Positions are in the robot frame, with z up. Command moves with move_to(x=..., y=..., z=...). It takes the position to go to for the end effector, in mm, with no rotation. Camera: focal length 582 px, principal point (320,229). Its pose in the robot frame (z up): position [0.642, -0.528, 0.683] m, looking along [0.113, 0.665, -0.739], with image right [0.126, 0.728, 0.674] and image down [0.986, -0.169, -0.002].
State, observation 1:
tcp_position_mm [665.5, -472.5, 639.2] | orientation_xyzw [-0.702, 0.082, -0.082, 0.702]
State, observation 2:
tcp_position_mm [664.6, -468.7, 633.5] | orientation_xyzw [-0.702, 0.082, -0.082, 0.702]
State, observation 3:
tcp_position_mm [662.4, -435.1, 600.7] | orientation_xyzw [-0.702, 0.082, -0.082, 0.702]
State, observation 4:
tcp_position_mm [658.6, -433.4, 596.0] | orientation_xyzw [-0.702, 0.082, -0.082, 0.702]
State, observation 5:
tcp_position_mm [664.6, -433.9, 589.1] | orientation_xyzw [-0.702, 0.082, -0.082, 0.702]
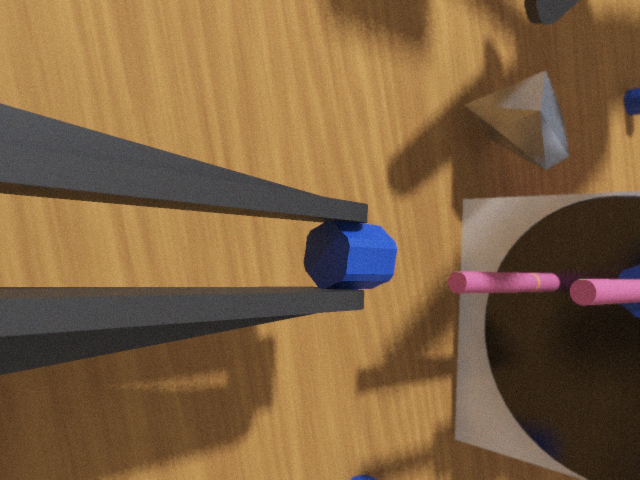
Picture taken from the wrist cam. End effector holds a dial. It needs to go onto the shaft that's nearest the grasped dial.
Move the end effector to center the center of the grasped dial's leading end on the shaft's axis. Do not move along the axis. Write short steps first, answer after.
Now at [664.6, -433.9, 589.1]
Move by [5.8, -1.4, 0.8]
x: 664.6 + 5.8 = 670.4
y: -433.9 - 1.4 = -435.3
z: 589.1 + 0.8 = 589.9
Answer: move_to(x=670.4, y=-435.3, z=589.9)
